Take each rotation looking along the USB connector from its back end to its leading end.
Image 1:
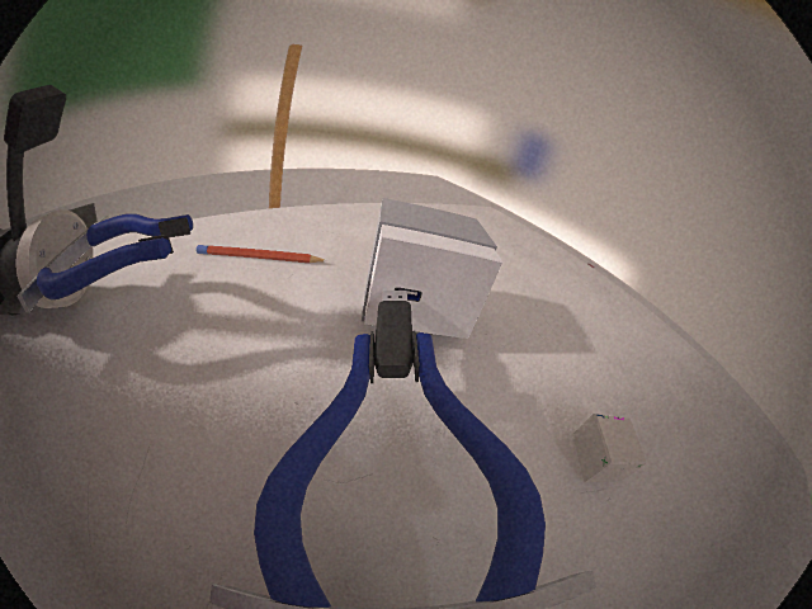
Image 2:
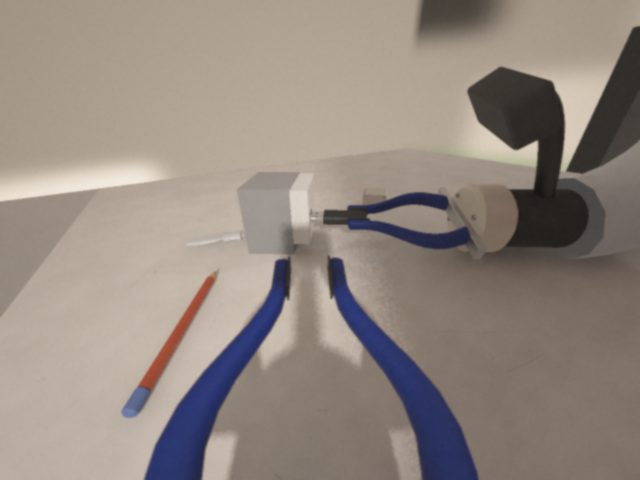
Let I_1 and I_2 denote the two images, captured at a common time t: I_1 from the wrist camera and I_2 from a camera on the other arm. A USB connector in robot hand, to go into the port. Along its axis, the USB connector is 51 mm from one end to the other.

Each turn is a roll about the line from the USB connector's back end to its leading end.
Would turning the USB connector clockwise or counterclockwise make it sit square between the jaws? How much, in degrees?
0.0°
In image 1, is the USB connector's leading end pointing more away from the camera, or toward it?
away
